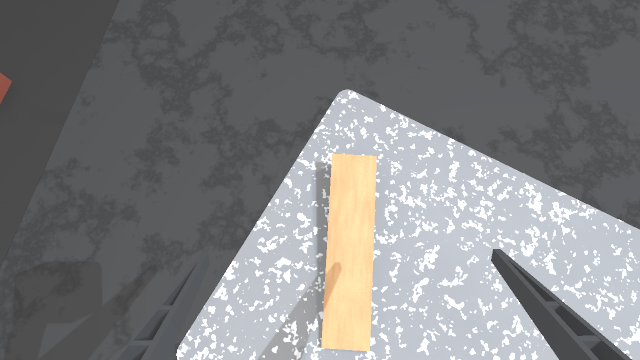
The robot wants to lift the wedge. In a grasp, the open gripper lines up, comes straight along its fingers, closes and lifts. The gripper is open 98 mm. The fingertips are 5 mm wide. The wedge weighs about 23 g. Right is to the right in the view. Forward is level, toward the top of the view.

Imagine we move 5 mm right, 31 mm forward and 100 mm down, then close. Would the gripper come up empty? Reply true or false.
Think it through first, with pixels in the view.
Open fingertips: (267, 227) and (424, 226)
Their height above the table: 8 mm
Way in: clear.
The fingers overlap it by 8 mm from their tips.
Width at the pads: 28 mm
Once gripped, the pads press on it head-on.
Weight: about 23 g
Center of mass: (350, 226)
The pads can hold that.
Answer: false
